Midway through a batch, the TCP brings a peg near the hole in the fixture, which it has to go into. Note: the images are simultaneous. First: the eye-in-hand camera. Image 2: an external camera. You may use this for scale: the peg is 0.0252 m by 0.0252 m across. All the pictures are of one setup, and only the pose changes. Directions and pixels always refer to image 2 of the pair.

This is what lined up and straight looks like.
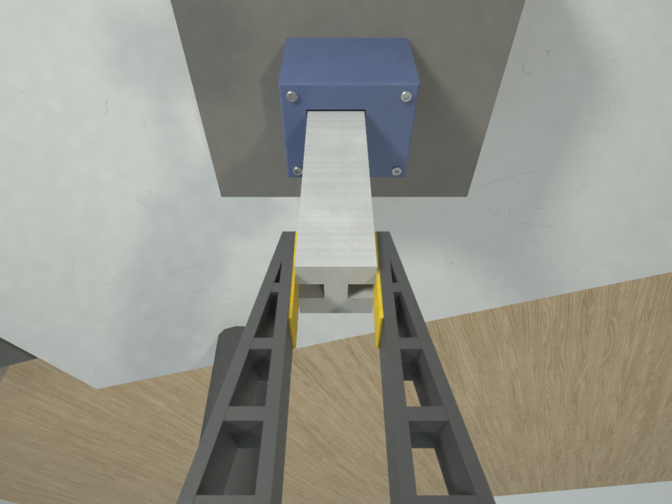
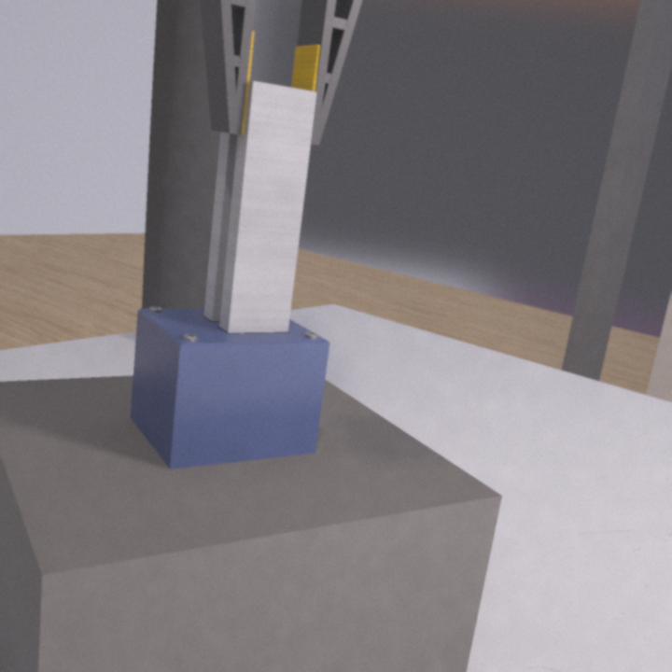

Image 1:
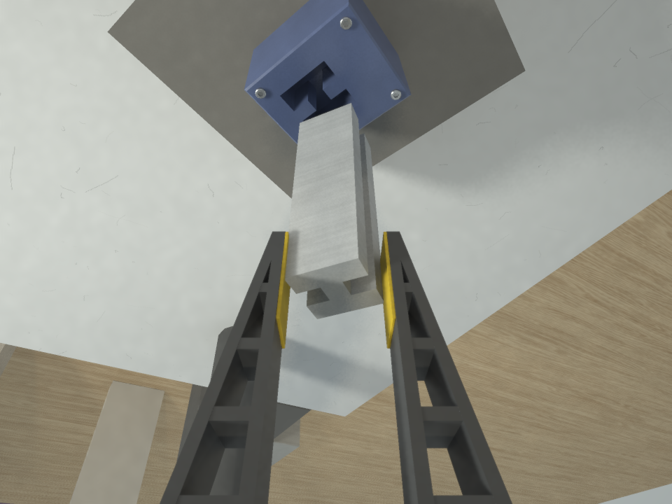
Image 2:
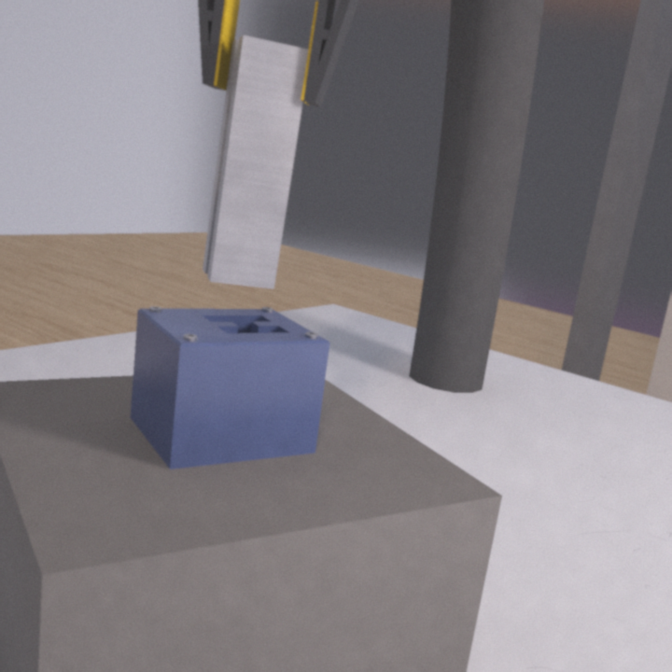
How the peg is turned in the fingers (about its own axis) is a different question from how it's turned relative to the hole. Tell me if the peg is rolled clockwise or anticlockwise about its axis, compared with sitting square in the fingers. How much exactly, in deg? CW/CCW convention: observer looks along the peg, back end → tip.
Anticlockwise, 23°
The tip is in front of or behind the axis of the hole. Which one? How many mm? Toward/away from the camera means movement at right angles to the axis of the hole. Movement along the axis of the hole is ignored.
Behind, 11 mm
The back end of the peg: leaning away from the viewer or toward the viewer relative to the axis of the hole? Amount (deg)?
Away, 1°
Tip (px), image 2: x=237, y=279
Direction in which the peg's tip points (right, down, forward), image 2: [-0.17, 0.96, 0.22]

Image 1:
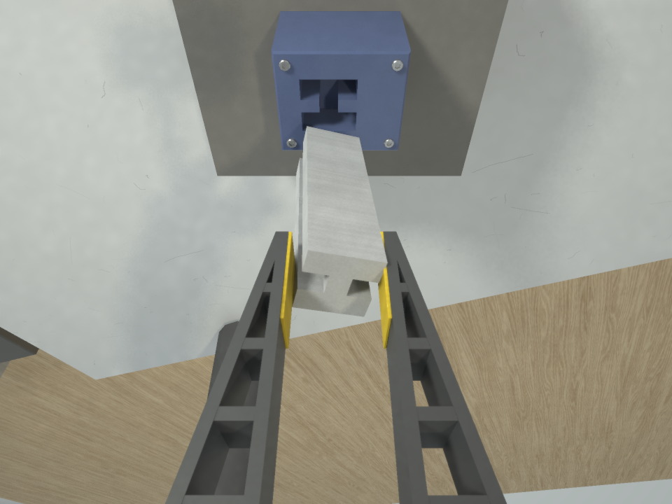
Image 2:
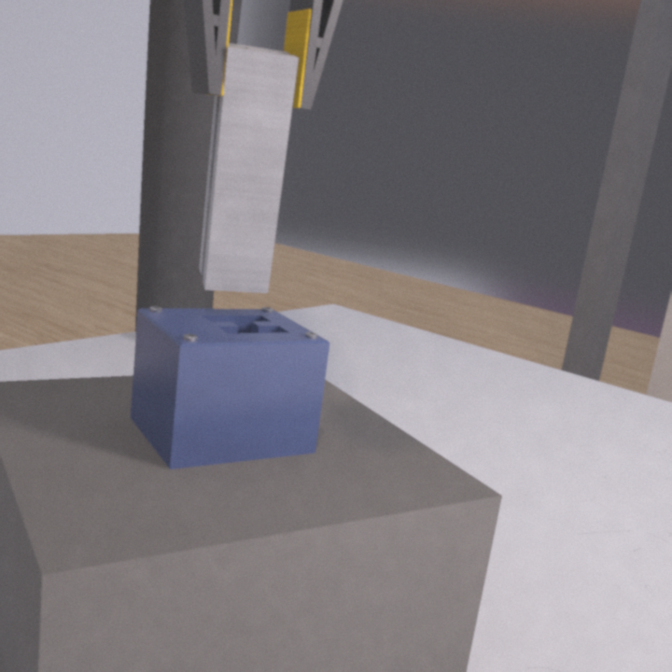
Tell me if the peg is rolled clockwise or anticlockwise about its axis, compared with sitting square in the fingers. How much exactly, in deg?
Clockwise, 14°
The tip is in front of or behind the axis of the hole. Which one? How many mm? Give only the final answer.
Behind, 17 mm
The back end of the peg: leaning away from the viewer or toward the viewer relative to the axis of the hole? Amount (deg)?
Toward, 9°
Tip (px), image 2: x=232, y=280
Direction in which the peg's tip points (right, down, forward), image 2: [-0.16, 0.91, 0.39]

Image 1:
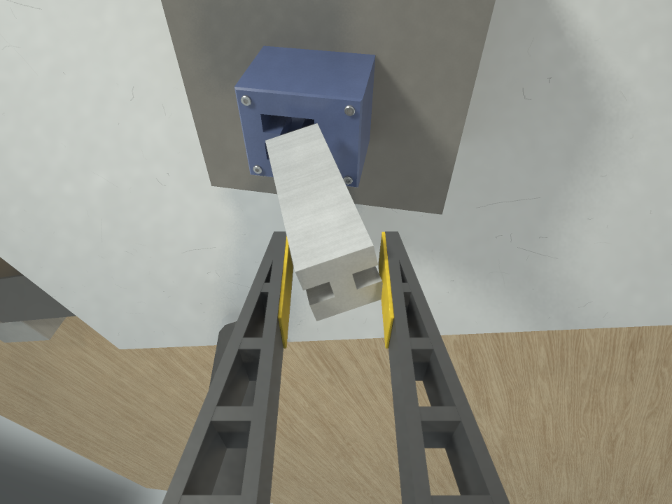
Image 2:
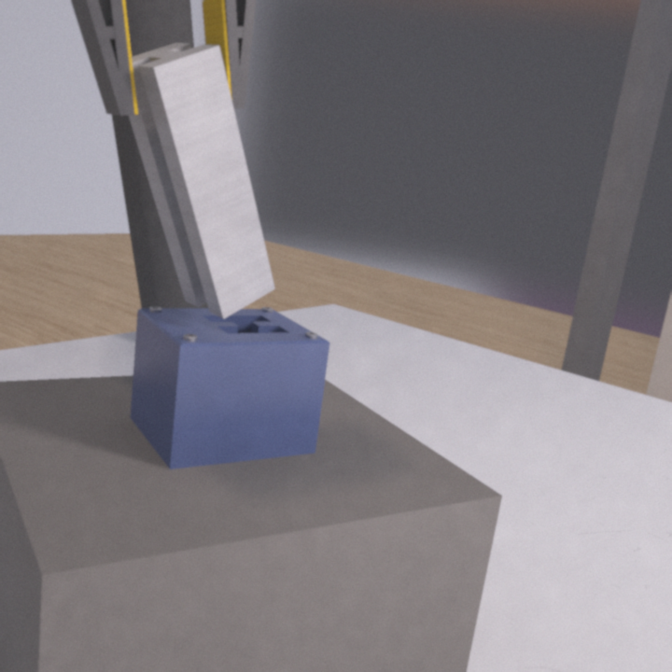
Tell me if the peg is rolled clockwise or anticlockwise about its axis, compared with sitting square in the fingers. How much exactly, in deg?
Anticlockwise, 14°
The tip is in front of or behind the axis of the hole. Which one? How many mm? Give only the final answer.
In front, 4 mm
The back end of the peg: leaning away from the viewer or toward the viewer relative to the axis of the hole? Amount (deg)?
Toward, 17°
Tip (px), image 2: x=229, y=295
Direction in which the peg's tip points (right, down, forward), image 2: [0.16, 0.83, 0.53]

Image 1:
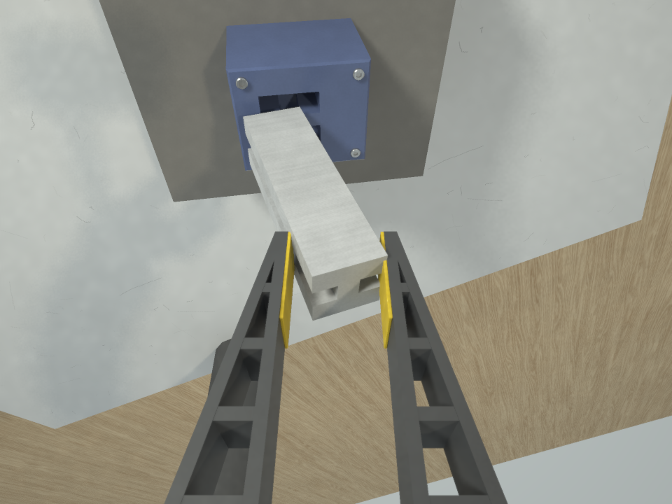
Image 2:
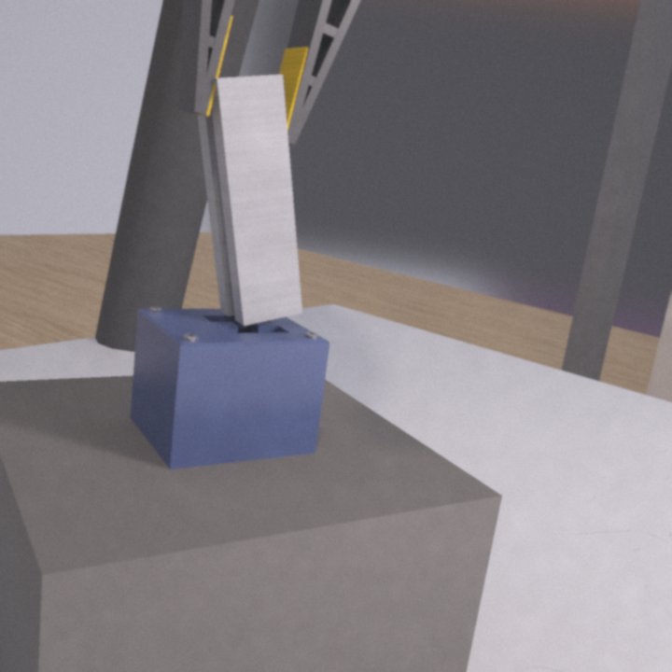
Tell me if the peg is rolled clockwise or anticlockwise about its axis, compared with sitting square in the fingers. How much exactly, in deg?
Clockwise, 2°
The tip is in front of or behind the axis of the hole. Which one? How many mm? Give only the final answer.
Behind, 8 mm
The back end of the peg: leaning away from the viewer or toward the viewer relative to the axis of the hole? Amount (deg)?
Toward, 3°
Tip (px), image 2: x=260, y=312
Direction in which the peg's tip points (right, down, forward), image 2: [0.07, 0.95, 0.31]

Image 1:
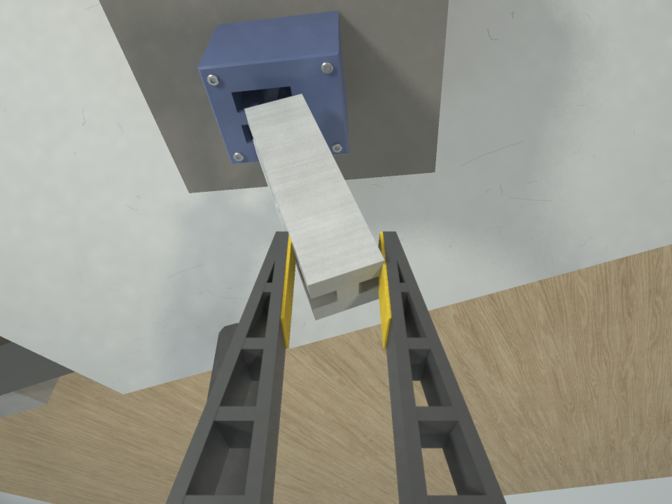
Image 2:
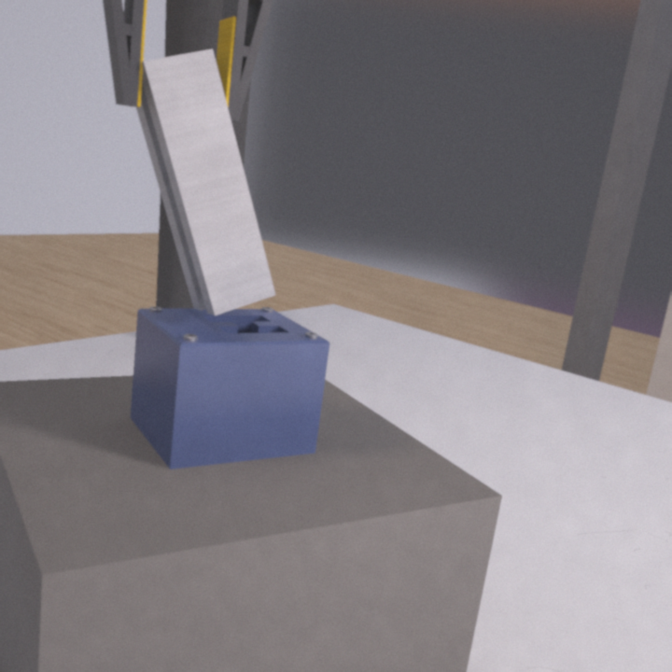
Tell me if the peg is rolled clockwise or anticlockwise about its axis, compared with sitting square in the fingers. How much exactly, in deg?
Anticlockwise, 3°
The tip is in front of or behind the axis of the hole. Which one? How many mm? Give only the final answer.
In front, 3 mm
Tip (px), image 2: x=233, y=301
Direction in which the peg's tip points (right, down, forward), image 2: [0.22, 0.94, 0.27]
